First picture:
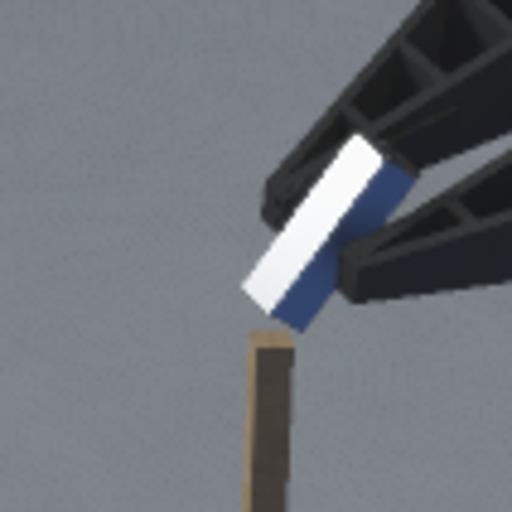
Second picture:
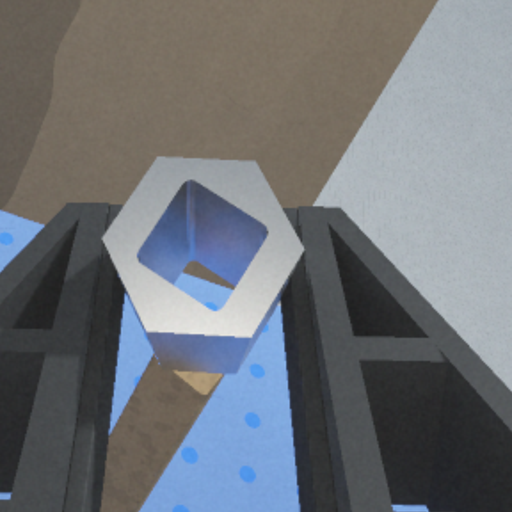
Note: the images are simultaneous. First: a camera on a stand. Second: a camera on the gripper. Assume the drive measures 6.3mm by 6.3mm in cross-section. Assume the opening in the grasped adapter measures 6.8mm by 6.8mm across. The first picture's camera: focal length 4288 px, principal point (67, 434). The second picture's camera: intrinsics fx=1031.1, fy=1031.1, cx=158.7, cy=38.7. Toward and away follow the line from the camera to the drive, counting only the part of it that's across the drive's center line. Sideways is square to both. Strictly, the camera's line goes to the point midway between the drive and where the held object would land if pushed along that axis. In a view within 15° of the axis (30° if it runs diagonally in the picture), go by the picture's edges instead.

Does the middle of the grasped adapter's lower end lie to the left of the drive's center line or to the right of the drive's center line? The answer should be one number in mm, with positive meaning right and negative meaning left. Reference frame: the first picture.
0

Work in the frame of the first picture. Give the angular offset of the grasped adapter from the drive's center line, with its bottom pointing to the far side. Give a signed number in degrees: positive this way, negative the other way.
-9.3

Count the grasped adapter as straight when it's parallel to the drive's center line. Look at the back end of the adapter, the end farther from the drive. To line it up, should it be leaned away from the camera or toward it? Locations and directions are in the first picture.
Toward it

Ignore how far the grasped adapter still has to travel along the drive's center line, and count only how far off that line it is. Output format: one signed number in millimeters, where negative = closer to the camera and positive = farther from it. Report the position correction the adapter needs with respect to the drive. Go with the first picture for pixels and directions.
2

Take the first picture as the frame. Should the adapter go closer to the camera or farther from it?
Farther

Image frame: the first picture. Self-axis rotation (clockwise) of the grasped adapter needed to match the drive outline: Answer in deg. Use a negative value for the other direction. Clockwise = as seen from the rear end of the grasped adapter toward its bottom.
5.1

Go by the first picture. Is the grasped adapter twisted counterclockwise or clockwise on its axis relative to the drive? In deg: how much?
5.1 degrees counterclockwise

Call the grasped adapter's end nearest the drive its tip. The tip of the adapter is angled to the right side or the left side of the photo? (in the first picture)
It is angled to the left side.

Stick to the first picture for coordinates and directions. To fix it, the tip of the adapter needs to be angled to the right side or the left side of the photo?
It needs to be angled to the right side.
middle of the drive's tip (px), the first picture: (271, 339)
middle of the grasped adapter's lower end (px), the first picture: (274, 308)
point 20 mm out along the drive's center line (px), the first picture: (275, 222)
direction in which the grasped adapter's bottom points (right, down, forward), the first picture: [-0.57, 0.78, 0.27]
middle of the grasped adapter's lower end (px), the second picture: (202, 307)
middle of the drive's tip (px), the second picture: (195, 354)
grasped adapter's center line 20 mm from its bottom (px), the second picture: (202, 270)
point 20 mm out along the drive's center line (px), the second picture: (271, 225)
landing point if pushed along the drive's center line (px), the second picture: (181, 343)
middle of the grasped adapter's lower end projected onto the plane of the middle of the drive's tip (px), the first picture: (273, 343)
